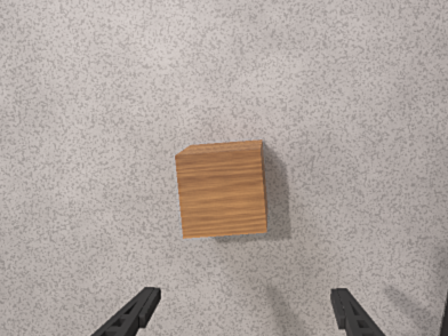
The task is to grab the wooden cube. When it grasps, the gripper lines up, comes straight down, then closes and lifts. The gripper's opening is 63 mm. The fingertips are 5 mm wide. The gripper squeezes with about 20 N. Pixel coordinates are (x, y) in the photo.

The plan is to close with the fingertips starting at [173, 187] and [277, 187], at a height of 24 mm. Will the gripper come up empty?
No.
